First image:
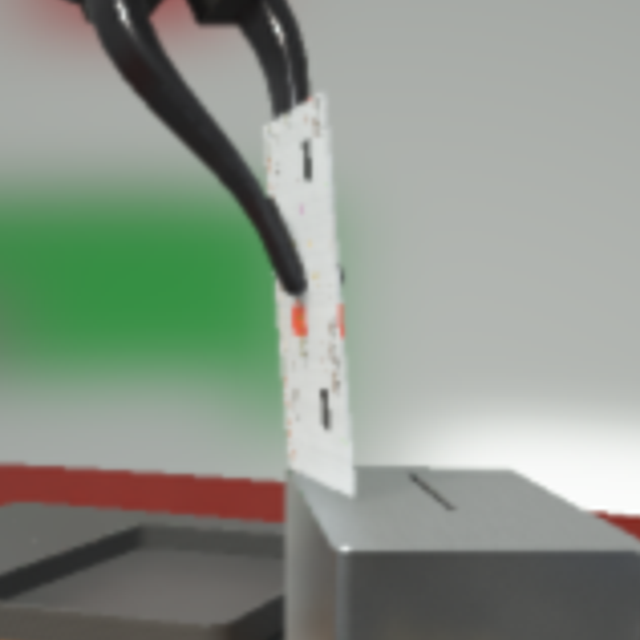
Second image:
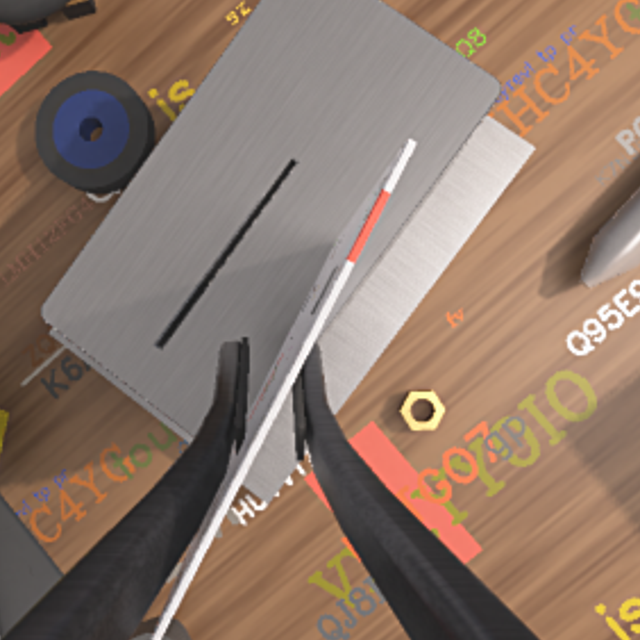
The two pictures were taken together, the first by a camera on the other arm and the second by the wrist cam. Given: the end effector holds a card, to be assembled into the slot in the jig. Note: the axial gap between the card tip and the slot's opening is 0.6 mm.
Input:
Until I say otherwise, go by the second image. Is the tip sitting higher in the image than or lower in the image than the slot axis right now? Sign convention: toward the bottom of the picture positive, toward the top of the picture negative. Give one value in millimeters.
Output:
21.3

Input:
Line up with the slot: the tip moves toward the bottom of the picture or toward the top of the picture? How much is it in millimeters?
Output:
21.3 mm up

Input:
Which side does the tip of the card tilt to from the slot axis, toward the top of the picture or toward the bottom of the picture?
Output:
up

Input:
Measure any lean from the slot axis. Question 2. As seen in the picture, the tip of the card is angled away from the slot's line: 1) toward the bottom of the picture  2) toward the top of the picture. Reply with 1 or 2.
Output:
2

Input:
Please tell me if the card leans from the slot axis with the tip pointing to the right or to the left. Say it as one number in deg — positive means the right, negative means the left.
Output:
-4

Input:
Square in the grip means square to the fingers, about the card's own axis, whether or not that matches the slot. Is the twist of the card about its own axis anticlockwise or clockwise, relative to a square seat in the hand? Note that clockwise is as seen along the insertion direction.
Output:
clockwise

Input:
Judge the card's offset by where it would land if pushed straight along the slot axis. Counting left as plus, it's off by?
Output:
-14.4 mm

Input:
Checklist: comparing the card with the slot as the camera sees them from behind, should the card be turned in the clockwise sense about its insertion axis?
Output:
Yes

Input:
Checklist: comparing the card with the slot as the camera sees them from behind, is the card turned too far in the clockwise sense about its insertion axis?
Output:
No
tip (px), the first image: (319, 481)
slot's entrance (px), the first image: (429, 489)
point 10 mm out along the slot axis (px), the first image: (431, 446)
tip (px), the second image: (285, 344)
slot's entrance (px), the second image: (225, 254)
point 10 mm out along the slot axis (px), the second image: (218, 247)
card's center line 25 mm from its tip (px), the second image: (285, 351)
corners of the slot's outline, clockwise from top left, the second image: (289, 160), (294, 164), (162, 345), (157, 341)
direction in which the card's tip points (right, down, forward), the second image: [0.03, -0.04, 1.00]
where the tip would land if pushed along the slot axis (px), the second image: (285, 344)
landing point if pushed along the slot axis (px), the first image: (319, 484)

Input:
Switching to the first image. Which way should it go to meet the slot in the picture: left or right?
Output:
Right
